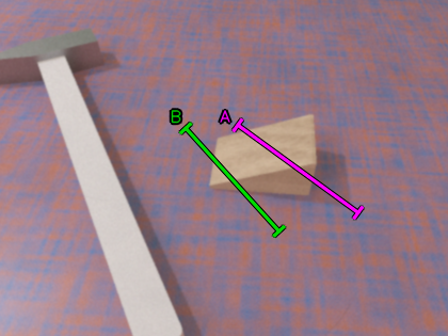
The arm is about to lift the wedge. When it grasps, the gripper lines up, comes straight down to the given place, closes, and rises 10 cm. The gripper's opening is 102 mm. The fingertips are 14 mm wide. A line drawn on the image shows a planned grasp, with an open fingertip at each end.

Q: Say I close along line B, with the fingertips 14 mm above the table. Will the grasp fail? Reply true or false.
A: true
